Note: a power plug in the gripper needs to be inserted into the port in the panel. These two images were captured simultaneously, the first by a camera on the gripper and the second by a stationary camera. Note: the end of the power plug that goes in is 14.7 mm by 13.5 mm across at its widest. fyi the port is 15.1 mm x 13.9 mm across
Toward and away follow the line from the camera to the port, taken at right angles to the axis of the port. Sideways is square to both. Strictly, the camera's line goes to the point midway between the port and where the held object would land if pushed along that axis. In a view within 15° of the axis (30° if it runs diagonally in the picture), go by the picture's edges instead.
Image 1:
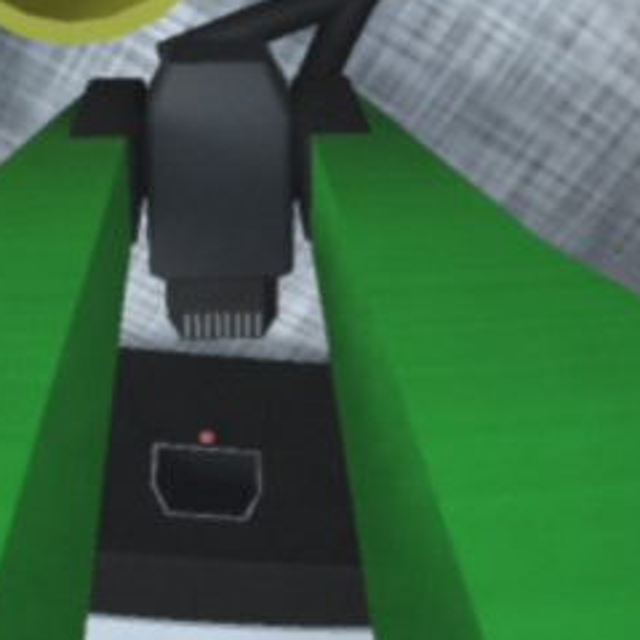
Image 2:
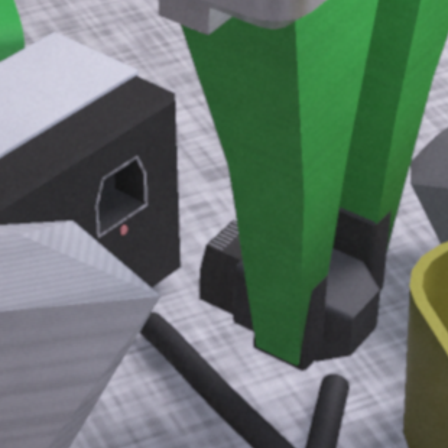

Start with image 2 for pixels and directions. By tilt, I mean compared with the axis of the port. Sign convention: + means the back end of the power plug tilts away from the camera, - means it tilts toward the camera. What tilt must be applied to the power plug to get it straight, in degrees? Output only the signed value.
-7
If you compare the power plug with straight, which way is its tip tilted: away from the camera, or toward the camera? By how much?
Toward the camera, 7 degrees
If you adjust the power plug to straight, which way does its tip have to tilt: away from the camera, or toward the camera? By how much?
Away from the camera, 7 degrees
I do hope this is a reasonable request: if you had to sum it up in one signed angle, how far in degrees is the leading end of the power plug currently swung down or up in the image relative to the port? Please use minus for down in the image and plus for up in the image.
-3°
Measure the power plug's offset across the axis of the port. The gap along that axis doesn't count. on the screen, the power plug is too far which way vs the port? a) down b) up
a
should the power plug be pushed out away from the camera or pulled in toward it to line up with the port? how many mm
pulled in toward the camera, 3.2 mm
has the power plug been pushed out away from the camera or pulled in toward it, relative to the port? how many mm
pushed out away from the camera, 3.2 mm
